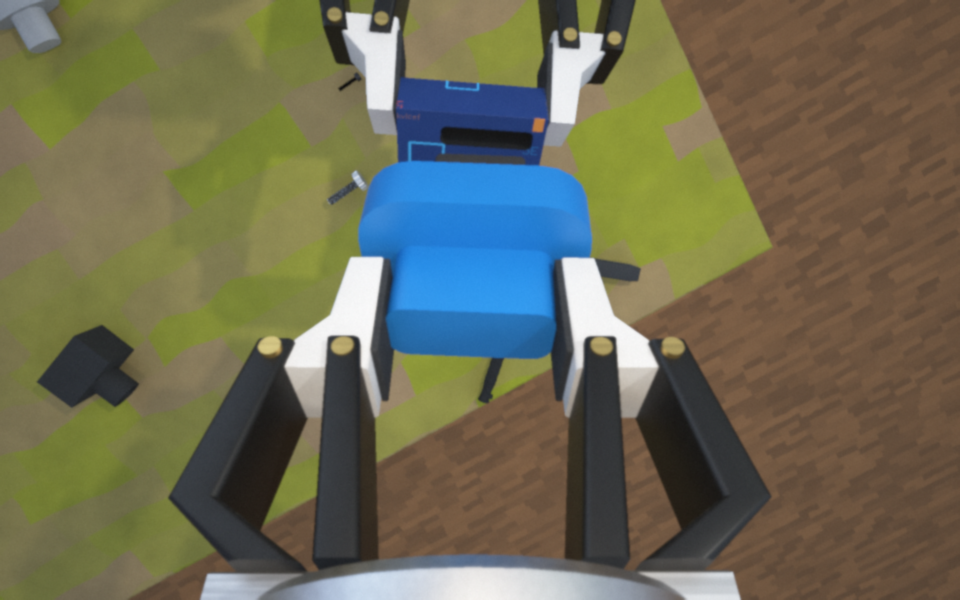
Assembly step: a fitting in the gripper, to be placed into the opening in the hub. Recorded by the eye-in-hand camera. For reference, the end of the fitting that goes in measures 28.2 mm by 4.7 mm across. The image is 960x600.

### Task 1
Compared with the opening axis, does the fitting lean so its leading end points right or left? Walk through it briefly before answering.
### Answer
Leading end at [480, 160]
50 mm back along its center line: [473, 279]
If it were straight, that would be at [481, 281]
The difference has a component of 7.4 px left
At about 3.84 px/mm, that's 7.4 / 3.84 = 1.9 mm
Its tail end leans asin(1.9 / 50) = 2° that way, so its leading end points right
=> right

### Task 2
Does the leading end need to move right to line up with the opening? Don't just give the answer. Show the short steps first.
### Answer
Leading end at [480, 160], opening at [486, 138]
Gap along the axis ≈ 12.4 mm
Pushed straight in, it lands at [480, 137]
Its miss has a component of 6.2 px left
Scale that way ≈ 3.03 px/mm
Offset = 6.2 / 3.03 = 2.0 mm
=> yes

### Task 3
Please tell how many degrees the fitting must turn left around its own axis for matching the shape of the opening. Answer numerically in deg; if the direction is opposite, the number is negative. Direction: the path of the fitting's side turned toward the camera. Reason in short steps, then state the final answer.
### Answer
Across its leading end, its midline runs from [438, 159] to [522, 162]
Matched to the opening, that would run from [438, 156] to [522, 164]
So it's rolled about 4° left
=> -4

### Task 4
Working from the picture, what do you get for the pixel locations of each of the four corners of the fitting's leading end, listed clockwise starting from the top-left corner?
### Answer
[437, 153], [523, 156], [522, 168], [438, 164]

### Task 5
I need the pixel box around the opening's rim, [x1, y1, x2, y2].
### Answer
[440, 126, 532, 150]

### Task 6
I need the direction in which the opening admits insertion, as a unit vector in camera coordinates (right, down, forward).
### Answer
[0.00, -0.78, 0.62]

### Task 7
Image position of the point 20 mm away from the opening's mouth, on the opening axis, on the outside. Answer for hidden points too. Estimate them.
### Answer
[487, 177]

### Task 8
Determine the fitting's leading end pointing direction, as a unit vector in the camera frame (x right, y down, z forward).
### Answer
[0.04, -0.77, 0.63]

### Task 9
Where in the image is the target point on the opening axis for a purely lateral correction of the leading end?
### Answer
[487, 162]

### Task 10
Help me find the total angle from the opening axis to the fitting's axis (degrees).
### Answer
2°
